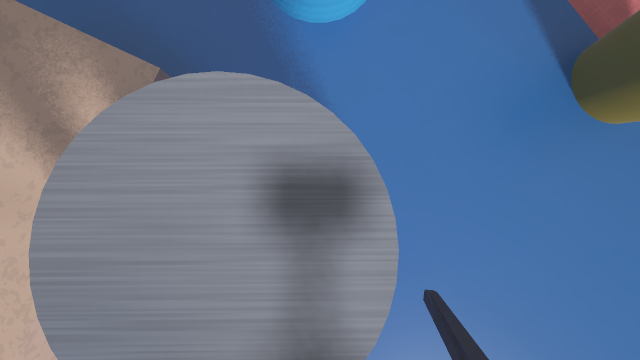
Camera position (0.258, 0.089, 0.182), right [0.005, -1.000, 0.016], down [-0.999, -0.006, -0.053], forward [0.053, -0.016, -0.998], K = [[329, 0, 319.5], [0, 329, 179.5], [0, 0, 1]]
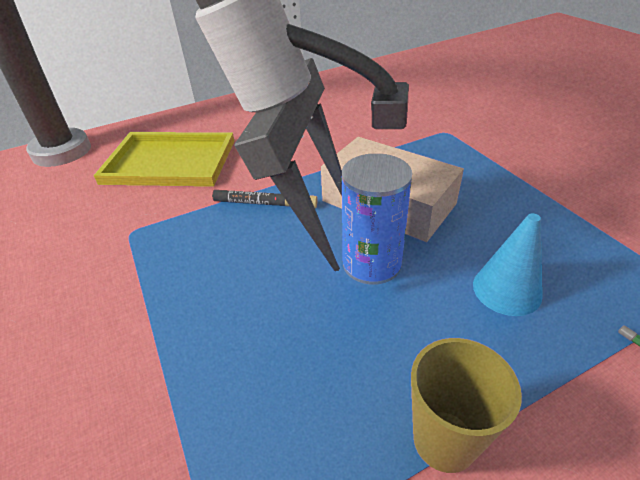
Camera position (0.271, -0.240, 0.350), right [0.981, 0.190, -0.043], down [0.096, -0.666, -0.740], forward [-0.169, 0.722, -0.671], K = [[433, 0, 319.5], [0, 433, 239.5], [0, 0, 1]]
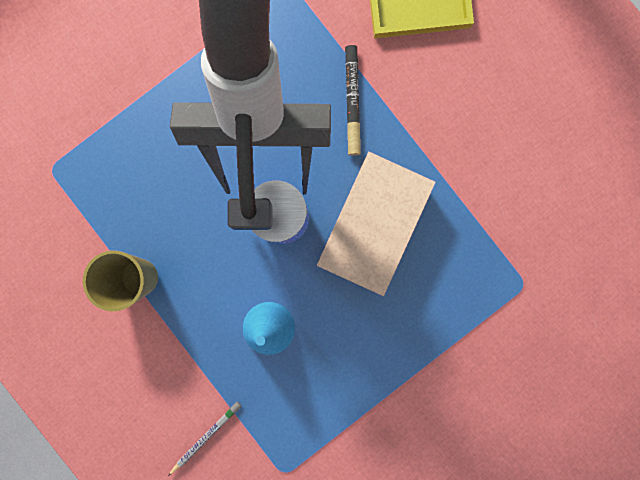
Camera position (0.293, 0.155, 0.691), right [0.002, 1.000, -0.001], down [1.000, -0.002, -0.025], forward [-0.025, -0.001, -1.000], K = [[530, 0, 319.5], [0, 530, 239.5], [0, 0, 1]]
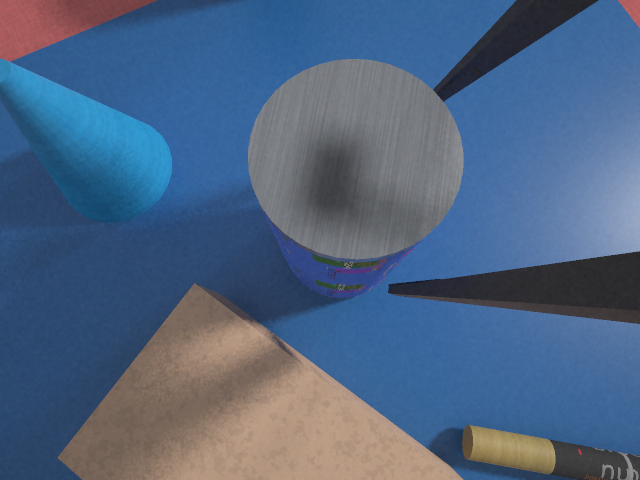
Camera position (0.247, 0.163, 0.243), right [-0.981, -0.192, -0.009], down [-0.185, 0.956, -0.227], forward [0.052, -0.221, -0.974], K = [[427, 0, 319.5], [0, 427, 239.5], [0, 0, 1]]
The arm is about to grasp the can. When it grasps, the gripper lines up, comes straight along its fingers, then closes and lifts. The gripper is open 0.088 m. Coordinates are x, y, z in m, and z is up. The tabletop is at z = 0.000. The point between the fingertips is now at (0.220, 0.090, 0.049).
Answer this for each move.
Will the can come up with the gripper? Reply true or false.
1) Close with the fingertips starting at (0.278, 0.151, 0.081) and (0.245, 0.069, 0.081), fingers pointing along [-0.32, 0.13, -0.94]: true
